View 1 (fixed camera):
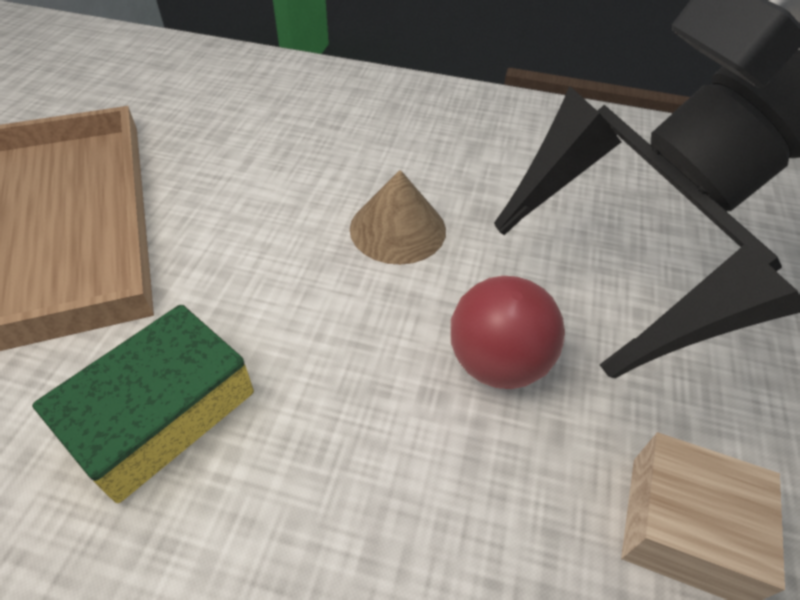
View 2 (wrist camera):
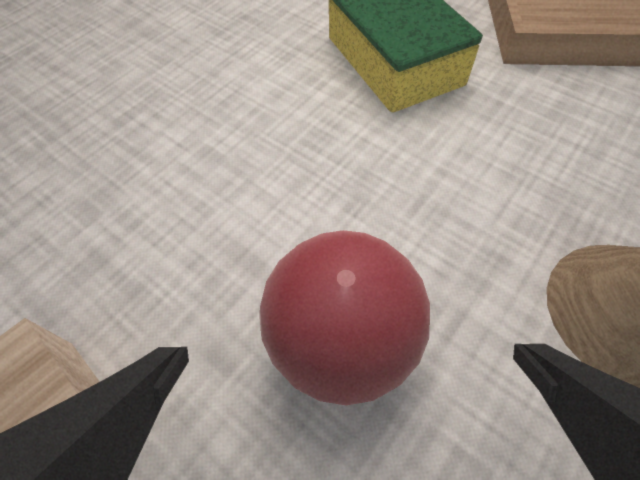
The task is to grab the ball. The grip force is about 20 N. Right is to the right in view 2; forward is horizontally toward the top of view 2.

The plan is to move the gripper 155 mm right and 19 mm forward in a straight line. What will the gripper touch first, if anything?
The ball
